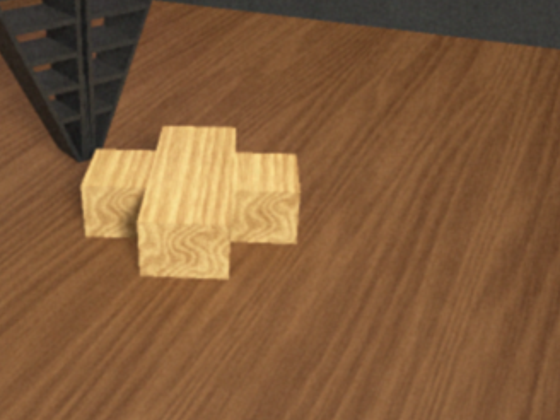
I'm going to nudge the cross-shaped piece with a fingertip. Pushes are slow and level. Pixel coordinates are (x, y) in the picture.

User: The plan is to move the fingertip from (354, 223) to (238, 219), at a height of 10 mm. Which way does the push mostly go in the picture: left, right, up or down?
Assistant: left

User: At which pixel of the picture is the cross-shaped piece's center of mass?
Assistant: (192, 194)

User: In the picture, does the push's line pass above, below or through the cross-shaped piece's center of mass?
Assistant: Below it

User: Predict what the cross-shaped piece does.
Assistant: It slides, and turns clockwise by about 20° (seen from above).
